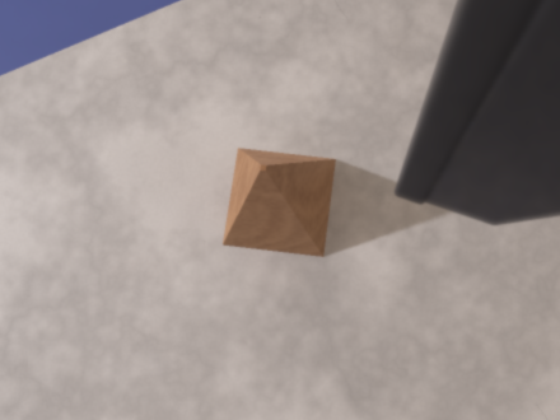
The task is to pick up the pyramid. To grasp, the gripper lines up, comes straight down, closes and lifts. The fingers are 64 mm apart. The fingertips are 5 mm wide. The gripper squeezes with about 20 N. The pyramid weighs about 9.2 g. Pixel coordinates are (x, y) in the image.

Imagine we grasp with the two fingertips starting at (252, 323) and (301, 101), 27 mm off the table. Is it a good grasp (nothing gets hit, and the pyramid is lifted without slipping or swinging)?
Yes.
